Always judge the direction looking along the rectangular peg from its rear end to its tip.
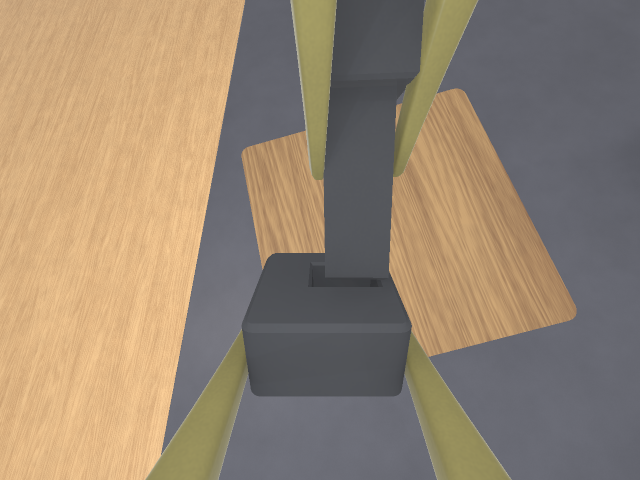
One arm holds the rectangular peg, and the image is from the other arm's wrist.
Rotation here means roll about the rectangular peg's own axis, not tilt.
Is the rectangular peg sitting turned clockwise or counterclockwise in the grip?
Clockwise
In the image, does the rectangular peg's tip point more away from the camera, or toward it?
Away
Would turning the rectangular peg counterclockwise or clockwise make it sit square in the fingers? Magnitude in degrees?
Counterclockwise, 15°
